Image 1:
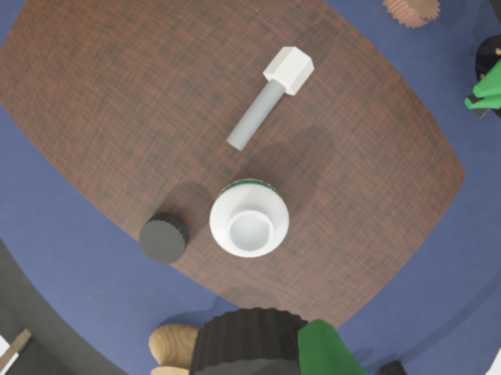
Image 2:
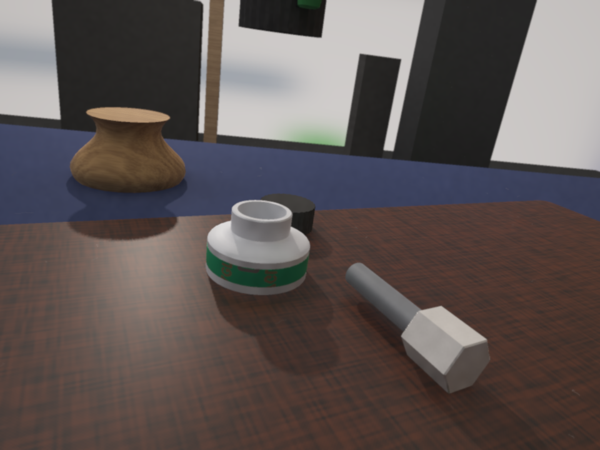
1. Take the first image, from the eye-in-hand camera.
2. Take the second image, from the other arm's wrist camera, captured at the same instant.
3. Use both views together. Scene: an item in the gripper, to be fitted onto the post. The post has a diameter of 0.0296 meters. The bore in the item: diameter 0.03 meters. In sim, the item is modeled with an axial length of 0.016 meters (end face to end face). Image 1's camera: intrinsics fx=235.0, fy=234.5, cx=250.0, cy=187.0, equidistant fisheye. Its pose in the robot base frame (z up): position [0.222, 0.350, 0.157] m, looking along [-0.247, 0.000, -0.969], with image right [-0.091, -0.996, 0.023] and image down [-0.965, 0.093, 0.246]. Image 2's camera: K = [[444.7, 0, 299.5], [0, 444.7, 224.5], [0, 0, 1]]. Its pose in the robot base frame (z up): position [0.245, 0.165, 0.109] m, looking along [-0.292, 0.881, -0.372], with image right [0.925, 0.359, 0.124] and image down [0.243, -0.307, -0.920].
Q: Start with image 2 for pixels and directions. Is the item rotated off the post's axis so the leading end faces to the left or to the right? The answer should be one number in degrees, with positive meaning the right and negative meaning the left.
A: 0

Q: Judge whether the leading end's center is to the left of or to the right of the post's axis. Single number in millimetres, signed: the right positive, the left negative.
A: 0.1

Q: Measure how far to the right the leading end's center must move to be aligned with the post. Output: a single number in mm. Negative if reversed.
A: -0.1

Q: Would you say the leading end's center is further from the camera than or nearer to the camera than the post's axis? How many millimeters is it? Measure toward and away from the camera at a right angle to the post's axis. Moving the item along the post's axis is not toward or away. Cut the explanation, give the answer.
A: 0.0 mm
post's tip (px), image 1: (250, 233)
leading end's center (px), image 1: (255, 347)
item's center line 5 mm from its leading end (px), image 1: (256, 361)
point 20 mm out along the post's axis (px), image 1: (250, 250)
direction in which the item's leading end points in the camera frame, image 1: [-0.02, -0.25, 0.97]
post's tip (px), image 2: (262, 210)
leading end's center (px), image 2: (280, 32)
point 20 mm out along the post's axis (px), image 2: (266, 170)
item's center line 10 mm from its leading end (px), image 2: (282, 6)
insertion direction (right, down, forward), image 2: [-0.12, 0.92, 0.37]
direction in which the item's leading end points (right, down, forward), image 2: [-0.12, 0.92, 0.37]
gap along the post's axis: 80.3 mm
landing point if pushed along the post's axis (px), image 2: (262, 210)
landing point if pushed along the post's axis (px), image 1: (249, 233)
